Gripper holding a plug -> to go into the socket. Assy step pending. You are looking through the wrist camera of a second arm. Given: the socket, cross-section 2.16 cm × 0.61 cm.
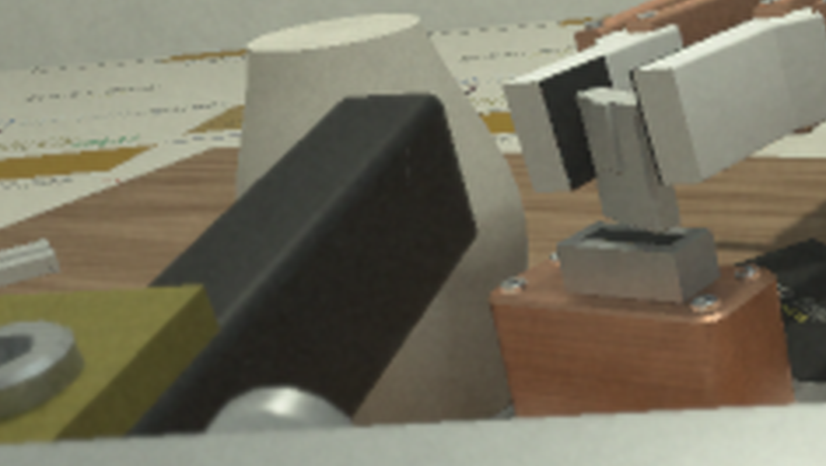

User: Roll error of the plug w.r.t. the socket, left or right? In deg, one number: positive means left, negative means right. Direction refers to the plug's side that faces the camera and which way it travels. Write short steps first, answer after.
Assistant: Across its bottom, its midline runs from (629, 226) to (654, 217)
Matched to the socket, that would run from (633, 226) to (650, 217)
So it's rolled about 23° left
So: 23
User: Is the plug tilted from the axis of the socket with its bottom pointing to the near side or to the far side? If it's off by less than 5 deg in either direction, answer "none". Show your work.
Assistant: If it were straight, the plug would be seen about 71° from end-on
It's seen about 74° from end-on
Its back end leans 74 - 71 = 3° to the far side, so its bottom points to the near side
So: none
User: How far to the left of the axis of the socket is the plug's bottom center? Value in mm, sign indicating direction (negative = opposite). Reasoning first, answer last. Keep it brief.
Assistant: Bottom at (642, 221), socket at (634, 236)
Gap along the axis ≈ 3.2 mm
Pushed straight in, it lands at (644, 236)
Its miss has a component of 10.8 px right
Scale that way ≈ 5.18 px/mm
Offset = 10.8 / 5.18 = 2.1 mm
So: -2.1
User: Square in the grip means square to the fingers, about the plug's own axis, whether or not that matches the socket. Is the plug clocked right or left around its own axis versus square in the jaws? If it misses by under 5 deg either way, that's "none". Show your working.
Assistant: Across its bottom, its midline runs from (629, 226) to (654, 217)
Square in the fingers, that would run from (633, 226) to (650, 217)
So it's rolled about 23° left
So: Left
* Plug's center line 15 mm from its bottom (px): (627, 150)
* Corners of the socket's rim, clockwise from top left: (580, 239), (600, 228), (687, 234), (669, 245)
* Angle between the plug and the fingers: 89 deg
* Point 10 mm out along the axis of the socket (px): (624, 190)
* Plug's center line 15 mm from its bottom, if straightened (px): (628, 151)
